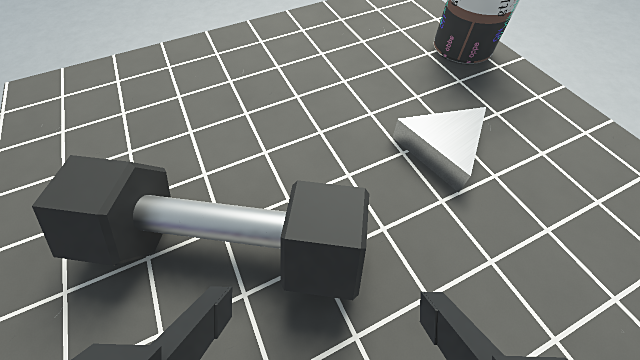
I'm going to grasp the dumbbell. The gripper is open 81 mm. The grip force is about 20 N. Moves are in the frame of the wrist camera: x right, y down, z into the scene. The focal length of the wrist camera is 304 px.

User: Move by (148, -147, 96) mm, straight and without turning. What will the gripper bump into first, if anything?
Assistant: Nothing

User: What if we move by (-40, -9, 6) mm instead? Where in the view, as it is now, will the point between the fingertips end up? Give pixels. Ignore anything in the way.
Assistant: (236, 278)
